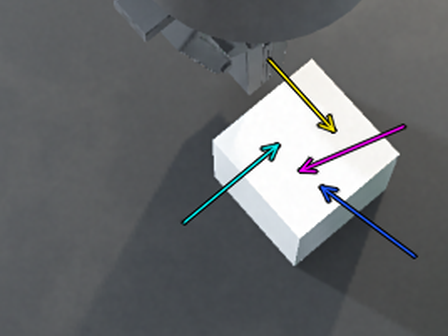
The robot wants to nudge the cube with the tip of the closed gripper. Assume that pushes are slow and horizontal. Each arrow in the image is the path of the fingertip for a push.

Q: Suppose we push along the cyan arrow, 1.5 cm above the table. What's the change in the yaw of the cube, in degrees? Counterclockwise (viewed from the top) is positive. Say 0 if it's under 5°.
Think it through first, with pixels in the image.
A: The push goes from (184, 222) to (277, 145).
In the image, it goes mostly right.
The center of mass is at (302, 165). Projected to the push's height, it's at (301, 172).
The push's line passes above the center of mass.
Pushing right, above the center of mass, turns it clockwise.
Answer: -25
